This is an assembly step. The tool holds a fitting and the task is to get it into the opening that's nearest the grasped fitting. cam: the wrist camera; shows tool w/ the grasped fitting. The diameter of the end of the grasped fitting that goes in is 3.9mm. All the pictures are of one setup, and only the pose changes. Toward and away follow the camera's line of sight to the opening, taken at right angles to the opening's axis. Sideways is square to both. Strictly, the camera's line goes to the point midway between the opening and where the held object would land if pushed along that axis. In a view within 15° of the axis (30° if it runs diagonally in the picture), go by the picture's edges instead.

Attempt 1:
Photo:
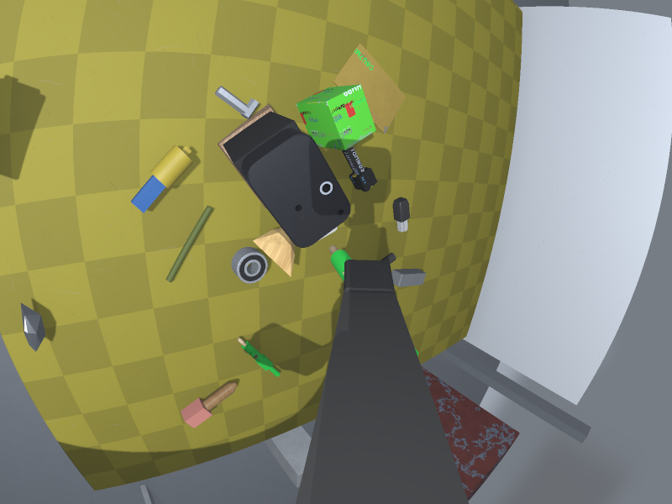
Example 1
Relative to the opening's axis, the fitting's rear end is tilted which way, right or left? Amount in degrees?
3° left
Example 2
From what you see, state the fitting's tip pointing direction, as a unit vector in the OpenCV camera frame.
[-0.31, -0.45, 0.84]

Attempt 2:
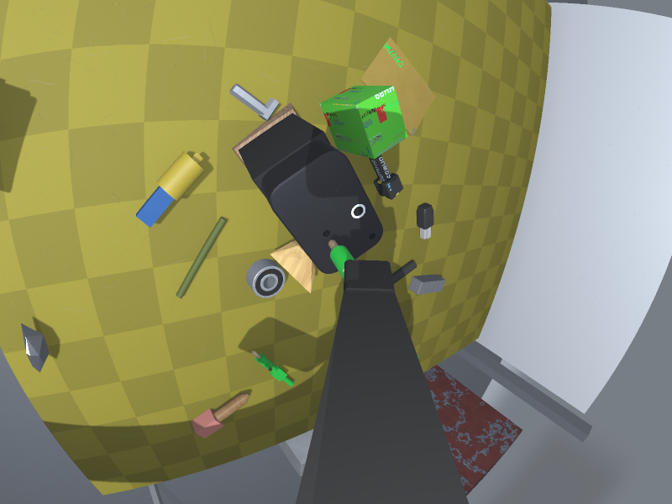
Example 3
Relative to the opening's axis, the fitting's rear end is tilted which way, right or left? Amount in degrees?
2° left
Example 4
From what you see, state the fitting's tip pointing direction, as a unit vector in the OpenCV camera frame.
[-0.32, -0.50, 0.80]

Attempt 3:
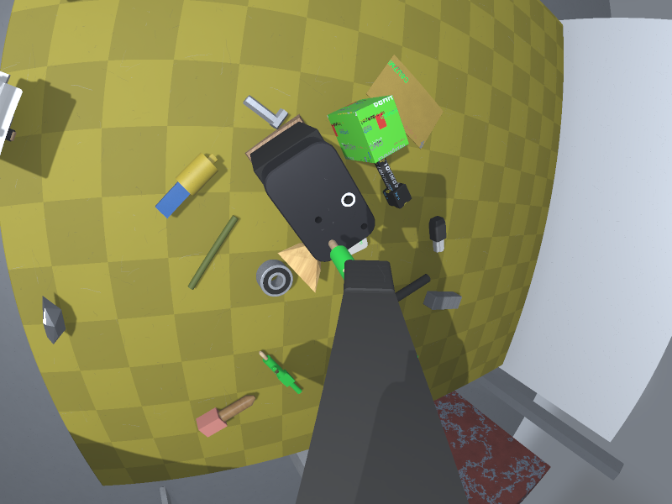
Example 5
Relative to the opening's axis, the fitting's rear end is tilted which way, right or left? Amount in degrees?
2° right
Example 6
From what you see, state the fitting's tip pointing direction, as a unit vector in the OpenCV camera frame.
[-0.32, -0.50, 0.80]

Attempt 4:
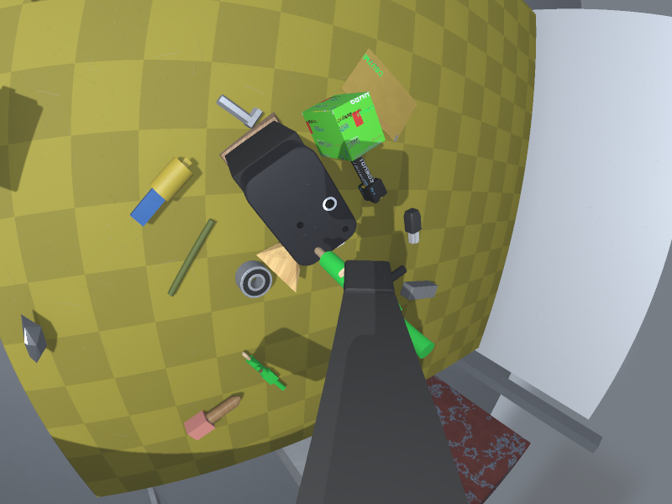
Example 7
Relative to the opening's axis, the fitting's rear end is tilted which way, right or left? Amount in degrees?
7° right
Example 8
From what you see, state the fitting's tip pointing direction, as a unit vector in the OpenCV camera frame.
[-0.49, -0.42, 0.77]

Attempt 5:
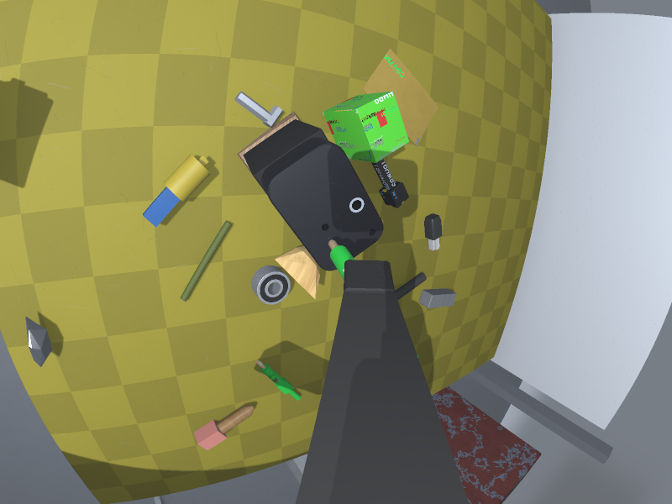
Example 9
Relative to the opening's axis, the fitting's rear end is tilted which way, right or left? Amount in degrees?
3° left
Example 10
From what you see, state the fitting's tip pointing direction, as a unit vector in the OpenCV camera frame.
[-0.32, -0.50, 0.80]
